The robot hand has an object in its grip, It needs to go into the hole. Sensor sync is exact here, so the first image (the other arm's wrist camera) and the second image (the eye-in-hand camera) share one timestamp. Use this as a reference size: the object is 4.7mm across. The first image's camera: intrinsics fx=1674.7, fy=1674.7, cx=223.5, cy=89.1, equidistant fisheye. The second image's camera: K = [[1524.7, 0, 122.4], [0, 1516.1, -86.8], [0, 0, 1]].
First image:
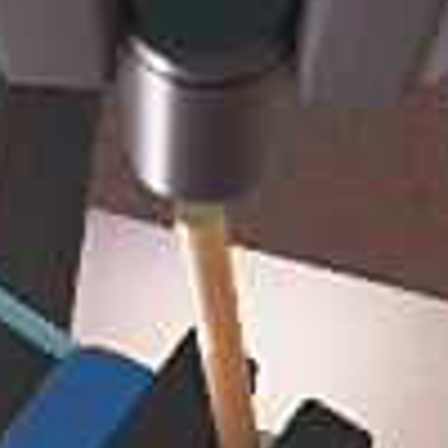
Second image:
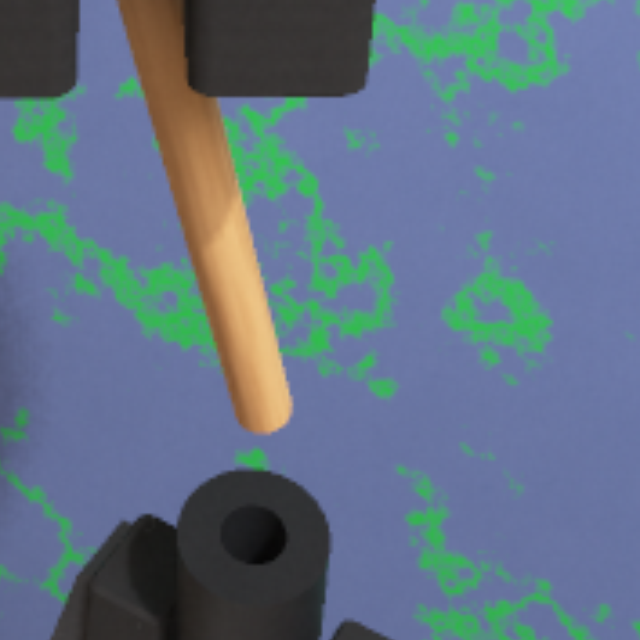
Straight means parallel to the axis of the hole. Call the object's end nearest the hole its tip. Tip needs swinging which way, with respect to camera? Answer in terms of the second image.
Toward the camera.

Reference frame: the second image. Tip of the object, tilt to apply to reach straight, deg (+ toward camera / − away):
6°

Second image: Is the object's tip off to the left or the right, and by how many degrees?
The right, 11°

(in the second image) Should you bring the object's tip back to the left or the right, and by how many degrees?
The left, 11°
